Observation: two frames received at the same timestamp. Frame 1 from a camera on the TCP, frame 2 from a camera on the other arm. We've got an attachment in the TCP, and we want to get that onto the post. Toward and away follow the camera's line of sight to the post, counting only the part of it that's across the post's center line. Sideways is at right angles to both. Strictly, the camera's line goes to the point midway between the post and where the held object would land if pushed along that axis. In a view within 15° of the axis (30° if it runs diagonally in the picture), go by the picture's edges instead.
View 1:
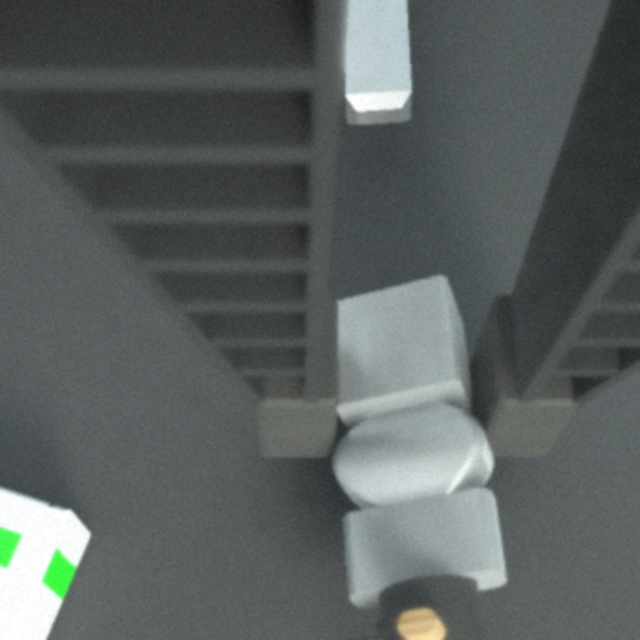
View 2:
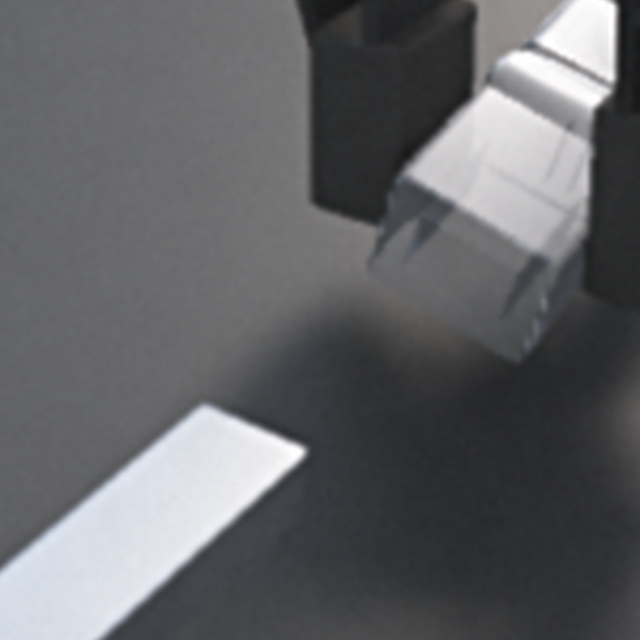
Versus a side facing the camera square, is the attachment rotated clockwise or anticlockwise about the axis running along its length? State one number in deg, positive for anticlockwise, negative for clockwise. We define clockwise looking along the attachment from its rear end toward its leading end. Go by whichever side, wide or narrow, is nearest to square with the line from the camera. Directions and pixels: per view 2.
-15
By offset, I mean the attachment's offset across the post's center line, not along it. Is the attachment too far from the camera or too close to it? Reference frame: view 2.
Too far from the camera, by 1.2 mm.
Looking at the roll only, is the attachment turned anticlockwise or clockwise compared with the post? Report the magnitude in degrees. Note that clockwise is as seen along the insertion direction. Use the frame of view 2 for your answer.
Anticlockwise, 15°
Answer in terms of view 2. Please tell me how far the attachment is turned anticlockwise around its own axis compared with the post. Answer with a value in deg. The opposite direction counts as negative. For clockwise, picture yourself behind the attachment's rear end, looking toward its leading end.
15
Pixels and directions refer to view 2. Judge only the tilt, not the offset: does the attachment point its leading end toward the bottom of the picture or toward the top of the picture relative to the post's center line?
Down
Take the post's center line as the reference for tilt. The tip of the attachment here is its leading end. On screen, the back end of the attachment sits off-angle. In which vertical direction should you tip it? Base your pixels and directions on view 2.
Down
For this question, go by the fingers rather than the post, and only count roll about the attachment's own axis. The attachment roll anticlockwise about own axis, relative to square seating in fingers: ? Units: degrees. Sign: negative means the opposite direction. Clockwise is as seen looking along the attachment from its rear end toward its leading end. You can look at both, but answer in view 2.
19
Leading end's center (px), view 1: (396, 314)
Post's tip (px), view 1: (379, 116)
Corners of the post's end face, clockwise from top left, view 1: (357, 110), (401, 107), (400, 122), (357, 124)
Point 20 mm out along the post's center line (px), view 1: (384, 242)
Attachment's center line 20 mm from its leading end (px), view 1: (411, 450)
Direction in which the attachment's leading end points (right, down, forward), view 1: [-0.06, -0.92, 0.39]
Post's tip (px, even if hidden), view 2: (263, 450)
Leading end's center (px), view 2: (458, 270)
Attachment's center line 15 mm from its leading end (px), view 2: (538, 179)
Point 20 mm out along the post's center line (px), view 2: (406, 325)
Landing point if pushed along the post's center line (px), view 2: (250, 452)
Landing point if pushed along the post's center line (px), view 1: (387, 119)
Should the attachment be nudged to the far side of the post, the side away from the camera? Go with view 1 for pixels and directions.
No
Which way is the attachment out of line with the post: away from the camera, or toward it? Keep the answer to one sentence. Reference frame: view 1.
It is out of line away from the camera.
